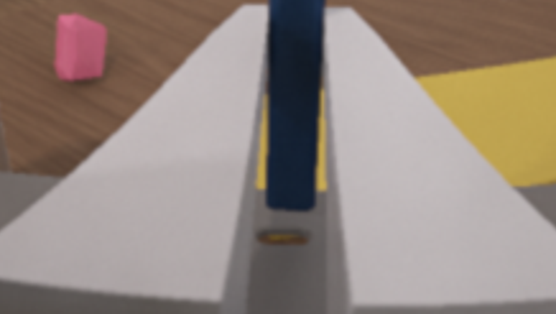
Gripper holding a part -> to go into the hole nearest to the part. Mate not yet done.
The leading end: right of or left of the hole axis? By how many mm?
Right, 1 mm
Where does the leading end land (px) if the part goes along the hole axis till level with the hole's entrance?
(289, 219)
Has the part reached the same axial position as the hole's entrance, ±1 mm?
No
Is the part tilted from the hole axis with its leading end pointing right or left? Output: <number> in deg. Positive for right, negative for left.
0
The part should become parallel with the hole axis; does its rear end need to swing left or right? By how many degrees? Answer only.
0°
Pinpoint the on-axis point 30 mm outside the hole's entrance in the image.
(287, 106)
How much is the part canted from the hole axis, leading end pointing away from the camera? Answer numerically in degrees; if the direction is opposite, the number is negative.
0
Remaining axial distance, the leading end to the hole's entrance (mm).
4 mm
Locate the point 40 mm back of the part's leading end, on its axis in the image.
(296, 26)
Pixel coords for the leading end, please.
(290, 205)
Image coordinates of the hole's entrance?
(283, 235)
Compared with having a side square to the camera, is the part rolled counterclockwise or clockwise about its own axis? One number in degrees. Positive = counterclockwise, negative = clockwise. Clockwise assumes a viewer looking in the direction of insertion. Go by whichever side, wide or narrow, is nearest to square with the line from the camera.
0
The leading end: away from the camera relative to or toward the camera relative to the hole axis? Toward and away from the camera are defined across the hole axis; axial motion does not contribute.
Away
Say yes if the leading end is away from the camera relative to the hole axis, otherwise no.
Yes
